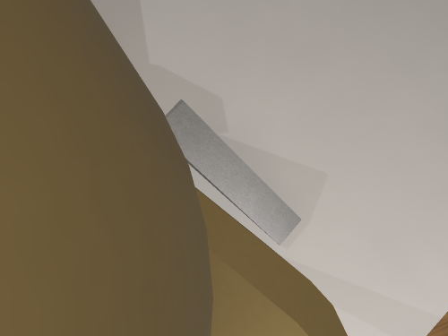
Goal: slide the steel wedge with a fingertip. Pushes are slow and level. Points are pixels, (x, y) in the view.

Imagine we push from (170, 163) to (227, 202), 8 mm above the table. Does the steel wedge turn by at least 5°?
No
